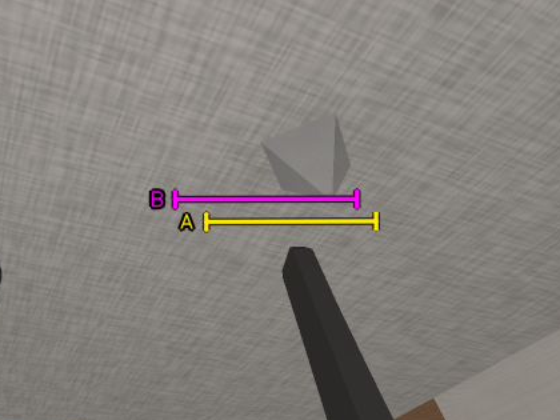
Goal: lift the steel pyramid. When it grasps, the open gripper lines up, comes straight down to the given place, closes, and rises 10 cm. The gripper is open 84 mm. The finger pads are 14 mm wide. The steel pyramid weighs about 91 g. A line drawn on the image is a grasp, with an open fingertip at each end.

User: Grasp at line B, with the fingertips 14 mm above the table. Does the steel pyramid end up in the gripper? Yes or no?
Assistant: No
